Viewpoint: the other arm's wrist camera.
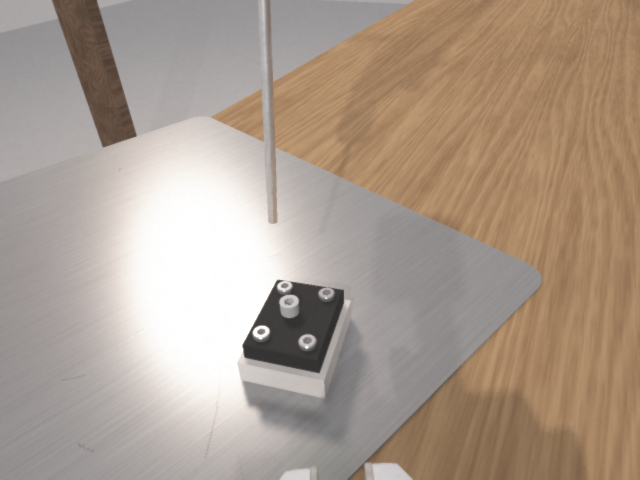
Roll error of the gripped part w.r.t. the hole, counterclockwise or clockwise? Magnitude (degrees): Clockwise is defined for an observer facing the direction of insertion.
Hard to tell from this view: probably between 23° clockwise and 14° counterclockwise. A closer look or another angle would help.
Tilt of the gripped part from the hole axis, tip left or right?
Left
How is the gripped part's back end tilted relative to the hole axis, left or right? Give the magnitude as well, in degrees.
4° right
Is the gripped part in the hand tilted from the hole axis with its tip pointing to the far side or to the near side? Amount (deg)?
11° to the near side
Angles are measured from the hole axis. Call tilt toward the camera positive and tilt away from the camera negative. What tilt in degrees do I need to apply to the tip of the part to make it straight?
-11°
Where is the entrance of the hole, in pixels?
[289, 301]
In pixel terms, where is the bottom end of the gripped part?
[272, 222]
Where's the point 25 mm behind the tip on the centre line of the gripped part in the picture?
[269, 145]
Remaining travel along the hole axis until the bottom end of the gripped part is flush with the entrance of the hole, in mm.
35.9 mm
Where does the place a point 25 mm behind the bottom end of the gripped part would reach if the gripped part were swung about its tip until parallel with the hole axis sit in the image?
[263, 151]
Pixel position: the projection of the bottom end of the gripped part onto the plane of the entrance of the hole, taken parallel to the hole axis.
[283, 303]
